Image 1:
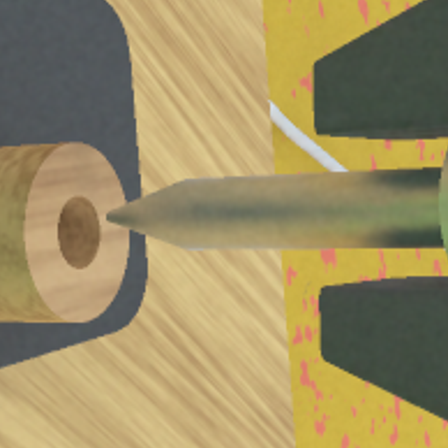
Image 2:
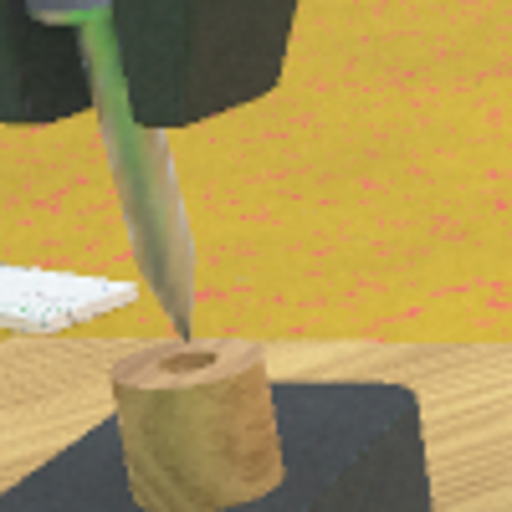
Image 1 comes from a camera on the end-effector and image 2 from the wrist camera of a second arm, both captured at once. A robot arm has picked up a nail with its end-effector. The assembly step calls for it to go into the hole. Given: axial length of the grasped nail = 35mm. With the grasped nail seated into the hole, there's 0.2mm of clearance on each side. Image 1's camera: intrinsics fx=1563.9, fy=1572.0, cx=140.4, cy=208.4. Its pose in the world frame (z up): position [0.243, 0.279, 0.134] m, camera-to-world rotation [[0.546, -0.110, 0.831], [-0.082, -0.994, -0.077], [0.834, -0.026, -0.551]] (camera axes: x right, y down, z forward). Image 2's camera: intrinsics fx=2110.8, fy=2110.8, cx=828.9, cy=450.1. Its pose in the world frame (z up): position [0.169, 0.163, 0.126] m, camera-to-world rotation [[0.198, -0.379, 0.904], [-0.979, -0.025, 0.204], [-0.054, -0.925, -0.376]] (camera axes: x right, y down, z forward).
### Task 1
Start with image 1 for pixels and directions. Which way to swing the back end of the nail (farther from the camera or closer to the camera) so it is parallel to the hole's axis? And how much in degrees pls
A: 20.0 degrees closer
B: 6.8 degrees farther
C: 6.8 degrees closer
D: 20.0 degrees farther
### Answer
B
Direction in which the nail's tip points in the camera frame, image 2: [0.09, 0.87, 0.48]
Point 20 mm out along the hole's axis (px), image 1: (295, 227)
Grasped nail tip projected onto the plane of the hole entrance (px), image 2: (189, 353)
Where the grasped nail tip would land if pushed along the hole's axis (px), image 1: (95, 217)
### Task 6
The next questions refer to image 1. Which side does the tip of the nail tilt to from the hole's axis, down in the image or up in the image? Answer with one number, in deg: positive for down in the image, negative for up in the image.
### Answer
-0.1
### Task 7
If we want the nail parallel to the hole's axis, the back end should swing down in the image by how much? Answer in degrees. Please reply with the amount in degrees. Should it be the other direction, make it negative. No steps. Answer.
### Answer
-0.1
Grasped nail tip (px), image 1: (109, 216)
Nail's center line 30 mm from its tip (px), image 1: (428, 207)
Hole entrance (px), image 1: (79, 232)
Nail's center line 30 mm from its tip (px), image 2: (111, 47)
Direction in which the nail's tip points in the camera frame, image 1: [-0.76, 0.02, 0.65]
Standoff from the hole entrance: 1 mm
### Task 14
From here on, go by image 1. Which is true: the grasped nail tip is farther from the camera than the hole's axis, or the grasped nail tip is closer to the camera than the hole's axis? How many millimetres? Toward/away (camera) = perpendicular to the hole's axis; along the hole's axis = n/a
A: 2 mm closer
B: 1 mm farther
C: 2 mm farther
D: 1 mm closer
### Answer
C
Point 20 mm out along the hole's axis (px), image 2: (151, 163)
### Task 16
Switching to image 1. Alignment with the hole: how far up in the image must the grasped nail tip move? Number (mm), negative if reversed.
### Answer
-1
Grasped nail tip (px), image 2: (187, 340)
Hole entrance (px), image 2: (187, 362)
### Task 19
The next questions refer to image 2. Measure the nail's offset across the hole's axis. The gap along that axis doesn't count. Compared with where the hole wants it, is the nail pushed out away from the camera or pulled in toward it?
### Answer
Pushed out
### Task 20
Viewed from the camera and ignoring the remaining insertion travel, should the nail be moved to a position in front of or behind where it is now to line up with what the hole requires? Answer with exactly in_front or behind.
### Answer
in_front
